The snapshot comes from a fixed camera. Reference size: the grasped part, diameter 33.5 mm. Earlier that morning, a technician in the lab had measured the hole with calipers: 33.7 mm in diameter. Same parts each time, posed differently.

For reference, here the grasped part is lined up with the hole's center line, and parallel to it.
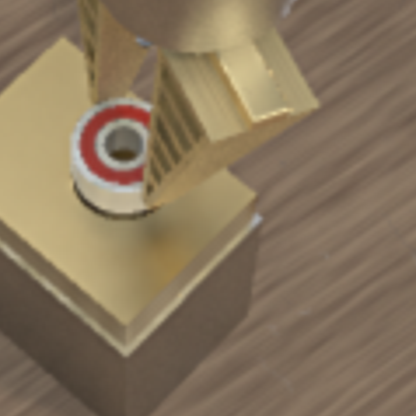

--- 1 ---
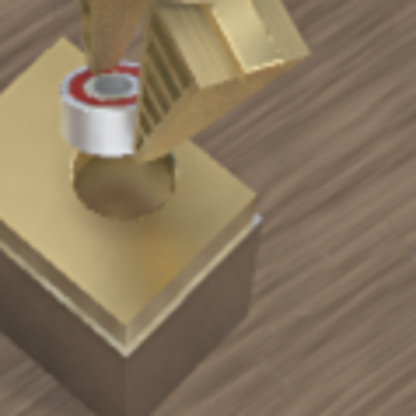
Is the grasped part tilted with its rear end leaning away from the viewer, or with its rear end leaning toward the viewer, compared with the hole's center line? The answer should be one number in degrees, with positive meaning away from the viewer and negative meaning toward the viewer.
33
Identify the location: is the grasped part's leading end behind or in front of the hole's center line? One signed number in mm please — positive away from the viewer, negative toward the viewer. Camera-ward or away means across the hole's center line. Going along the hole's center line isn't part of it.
5.5
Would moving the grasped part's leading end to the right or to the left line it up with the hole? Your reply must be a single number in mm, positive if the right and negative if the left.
3.0
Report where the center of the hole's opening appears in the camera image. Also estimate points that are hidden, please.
(123, 171)
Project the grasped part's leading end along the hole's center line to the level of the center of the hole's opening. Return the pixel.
(114, 156)
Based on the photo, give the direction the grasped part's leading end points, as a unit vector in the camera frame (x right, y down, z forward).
[0.04, 0.82, 0.56]

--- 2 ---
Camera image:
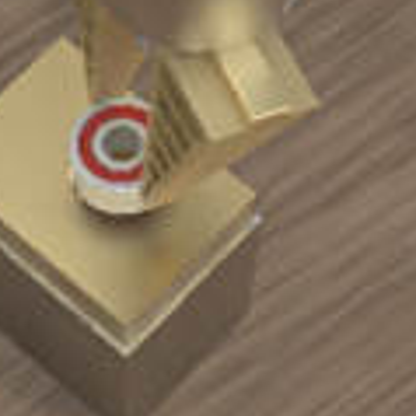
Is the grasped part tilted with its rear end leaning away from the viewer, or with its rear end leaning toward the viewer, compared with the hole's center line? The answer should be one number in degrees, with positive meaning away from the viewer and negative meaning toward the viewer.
2
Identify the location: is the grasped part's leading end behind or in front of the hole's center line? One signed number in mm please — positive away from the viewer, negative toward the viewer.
-3.2
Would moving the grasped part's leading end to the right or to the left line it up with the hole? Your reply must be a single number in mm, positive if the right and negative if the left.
0.1
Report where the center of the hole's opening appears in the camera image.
(123, 171)
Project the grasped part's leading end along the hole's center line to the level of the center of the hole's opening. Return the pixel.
(123, 180)
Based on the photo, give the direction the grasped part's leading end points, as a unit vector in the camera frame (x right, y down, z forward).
[0.05, 0.40, 0.91]

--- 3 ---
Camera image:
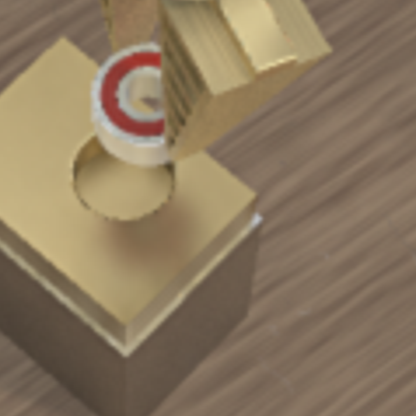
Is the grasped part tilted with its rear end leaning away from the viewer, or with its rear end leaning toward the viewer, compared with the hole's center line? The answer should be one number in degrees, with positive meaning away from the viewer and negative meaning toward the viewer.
-3
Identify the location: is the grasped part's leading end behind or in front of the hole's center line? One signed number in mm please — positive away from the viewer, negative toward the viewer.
-1.3
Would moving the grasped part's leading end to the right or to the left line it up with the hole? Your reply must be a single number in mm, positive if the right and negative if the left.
-7.2
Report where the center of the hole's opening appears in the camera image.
(123, 171)
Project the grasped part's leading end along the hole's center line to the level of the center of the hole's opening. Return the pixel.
(145, 175)
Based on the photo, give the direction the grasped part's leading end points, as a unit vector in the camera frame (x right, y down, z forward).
[0.03, 0.33, 0.94]
